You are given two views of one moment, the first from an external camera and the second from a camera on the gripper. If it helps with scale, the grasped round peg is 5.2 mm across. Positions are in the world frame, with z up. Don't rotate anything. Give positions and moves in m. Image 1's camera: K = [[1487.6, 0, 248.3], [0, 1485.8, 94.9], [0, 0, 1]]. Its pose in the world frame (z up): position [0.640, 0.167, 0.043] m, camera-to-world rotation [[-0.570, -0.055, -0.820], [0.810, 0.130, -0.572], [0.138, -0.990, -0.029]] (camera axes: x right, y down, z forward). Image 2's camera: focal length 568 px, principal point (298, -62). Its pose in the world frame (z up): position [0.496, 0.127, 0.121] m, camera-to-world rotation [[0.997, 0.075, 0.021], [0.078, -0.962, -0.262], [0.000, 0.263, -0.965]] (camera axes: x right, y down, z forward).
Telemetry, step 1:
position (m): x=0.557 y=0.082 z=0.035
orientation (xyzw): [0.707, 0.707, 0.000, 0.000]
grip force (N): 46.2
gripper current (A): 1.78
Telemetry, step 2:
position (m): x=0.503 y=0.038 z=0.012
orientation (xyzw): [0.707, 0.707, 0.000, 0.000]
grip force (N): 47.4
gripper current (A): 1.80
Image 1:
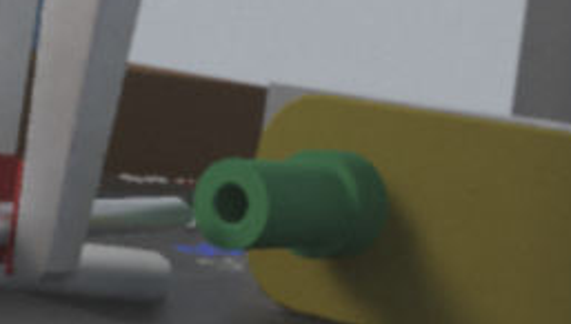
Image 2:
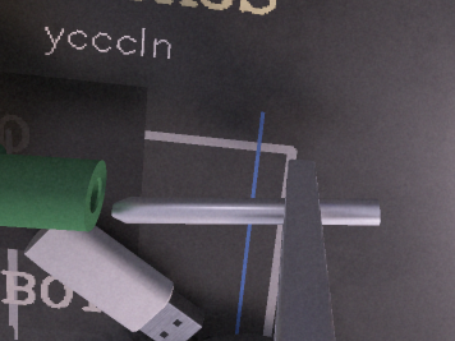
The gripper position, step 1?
x=0.557 y=0.082 z=0.035
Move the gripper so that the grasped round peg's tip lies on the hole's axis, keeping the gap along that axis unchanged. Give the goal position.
x=0.503 y=0.044 z=0.014
